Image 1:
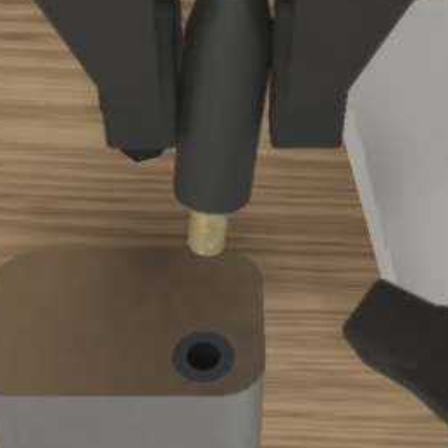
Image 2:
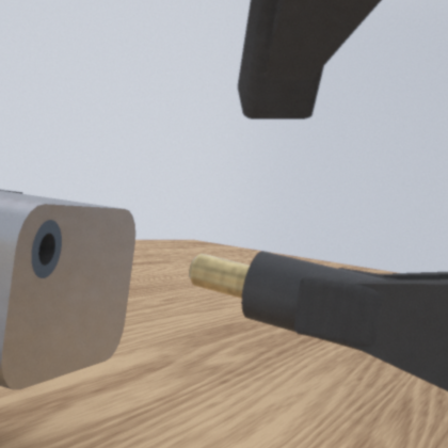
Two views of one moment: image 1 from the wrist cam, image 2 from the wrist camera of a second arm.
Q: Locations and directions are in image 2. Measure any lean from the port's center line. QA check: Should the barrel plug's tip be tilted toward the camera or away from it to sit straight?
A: The tip should be tilted 5.1° toward the camera.

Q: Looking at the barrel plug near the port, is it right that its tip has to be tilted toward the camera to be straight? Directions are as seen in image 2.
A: Yes

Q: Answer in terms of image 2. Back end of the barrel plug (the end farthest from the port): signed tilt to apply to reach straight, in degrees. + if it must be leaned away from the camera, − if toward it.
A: 5.1°

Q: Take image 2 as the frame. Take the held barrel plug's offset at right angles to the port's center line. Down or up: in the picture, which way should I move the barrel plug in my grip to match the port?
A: down

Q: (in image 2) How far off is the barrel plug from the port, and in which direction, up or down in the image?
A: 1.1 mm up

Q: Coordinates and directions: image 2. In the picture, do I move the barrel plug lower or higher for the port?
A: Move it lower in the picture.

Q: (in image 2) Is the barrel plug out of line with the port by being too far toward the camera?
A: Yes

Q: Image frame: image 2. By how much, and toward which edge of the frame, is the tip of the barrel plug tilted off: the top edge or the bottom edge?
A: 4.3° toward the top edge

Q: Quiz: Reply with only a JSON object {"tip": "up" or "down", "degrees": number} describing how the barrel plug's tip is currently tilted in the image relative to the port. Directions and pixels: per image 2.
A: {"tip": "up", "degrees": 4.3}

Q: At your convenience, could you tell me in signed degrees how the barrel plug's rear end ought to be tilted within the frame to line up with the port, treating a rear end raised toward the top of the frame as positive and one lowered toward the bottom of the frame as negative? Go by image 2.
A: +4.3°
